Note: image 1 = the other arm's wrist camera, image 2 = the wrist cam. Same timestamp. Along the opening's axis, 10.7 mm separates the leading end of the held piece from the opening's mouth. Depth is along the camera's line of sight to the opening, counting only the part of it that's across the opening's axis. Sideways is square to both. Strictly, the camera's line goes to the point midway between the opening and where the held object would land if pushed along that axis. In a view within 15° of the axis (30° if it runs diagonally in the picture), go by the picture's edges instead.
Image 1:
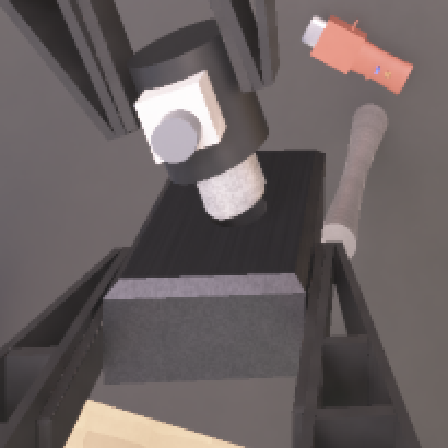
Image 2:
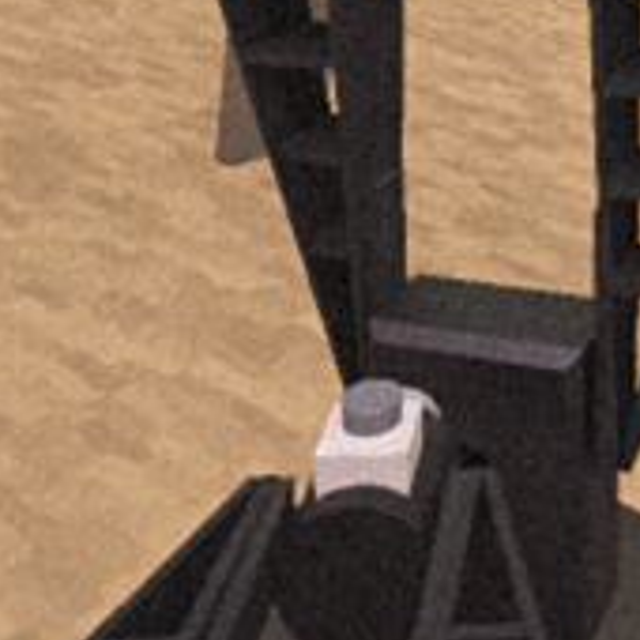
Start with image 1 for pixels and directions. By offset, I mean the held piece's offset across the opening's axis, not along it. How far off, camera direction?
15 mm too close to the camera.
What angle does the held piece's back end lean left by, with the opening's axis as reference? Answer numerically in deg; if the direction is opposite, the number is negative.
19
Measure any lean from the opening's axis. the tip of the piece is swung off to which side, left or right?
right
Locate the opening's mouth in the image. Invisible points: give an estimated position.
(238, 209)
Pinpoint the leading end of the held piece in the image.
(238, 200)
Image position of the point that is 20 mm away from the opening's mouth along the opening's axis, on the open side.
(238, 111)
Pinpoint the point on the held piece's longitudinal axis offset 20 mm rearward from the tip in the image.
(200, 96)
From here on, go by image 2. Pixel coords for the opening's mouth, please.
(459, 480)
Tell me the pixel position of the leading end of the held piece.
(403, 422)
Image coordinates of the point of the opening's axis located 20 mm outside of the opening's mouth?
(390, 576)
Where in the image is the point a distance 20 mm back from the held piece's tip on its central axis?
(374, 520)
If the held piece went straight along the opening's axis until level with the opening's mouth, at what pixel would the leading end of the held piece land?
(440, 379)
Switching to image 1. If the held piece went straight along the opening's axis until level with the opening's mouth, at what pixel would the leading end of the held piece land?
(238, 258)
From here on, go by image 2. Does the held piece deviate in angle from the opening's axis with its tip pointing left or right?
Left
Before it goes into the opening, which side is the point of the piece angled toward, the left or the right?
It's angled toward the left.
